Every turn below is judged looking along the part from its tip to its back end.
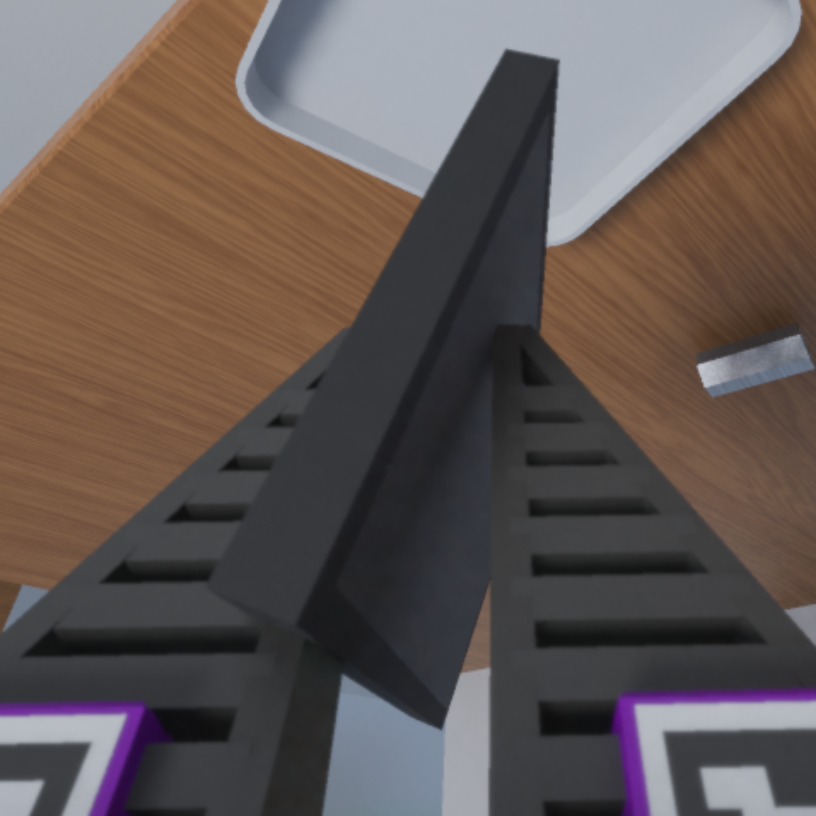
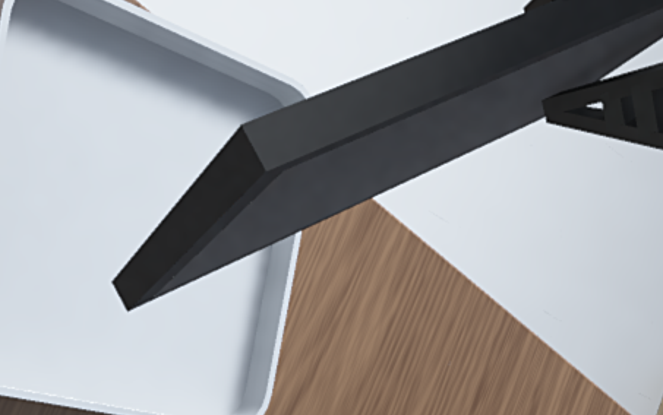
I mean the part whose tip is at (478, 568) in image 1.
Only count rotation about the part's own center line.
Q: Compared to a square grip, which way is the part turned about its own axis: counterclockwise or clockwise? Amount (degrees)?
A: Counterclockwise, 19.5°
